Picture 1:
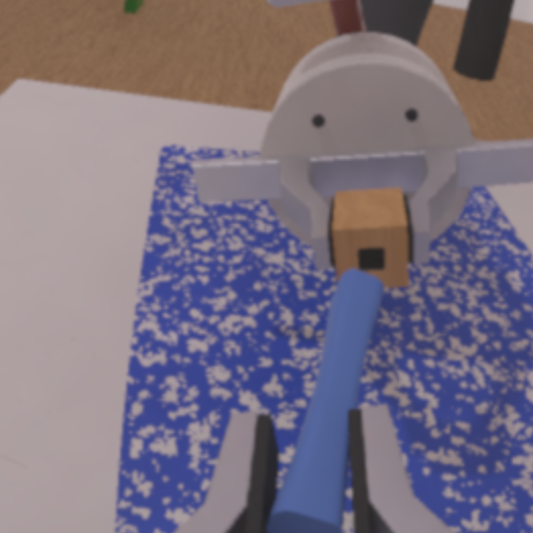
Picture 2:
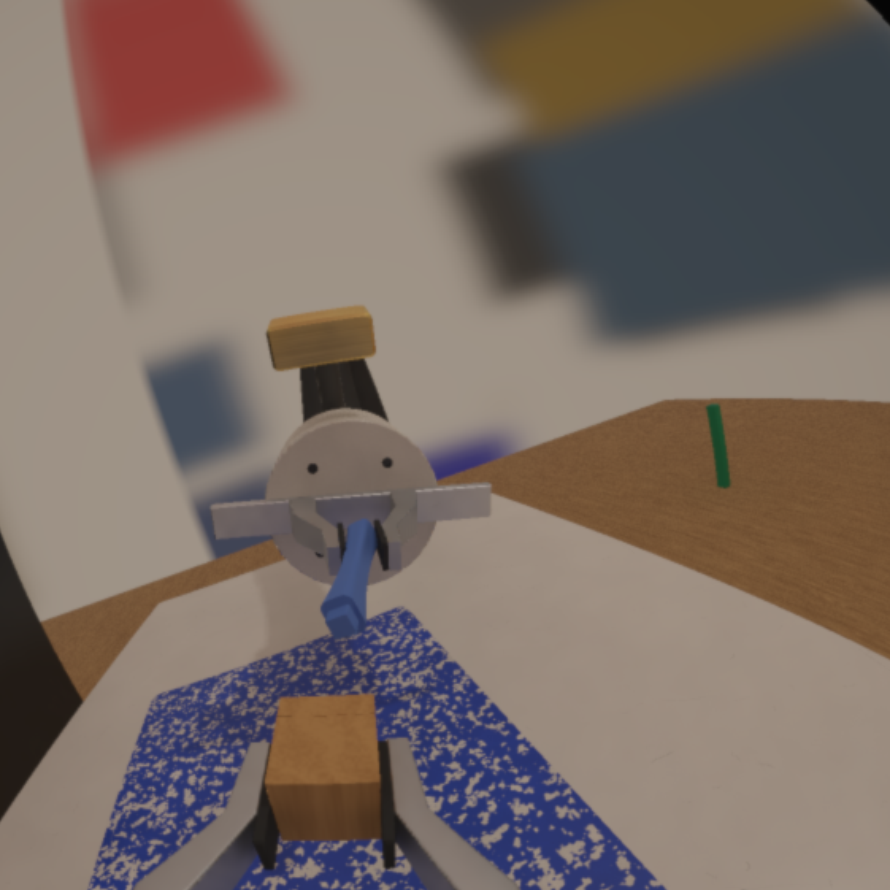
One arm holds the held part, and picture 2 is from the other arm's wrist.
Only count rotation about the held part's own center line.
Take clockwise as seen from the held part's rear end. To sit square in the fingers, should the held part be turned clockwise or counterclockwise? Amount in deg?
Counterclockwise, 23.3°
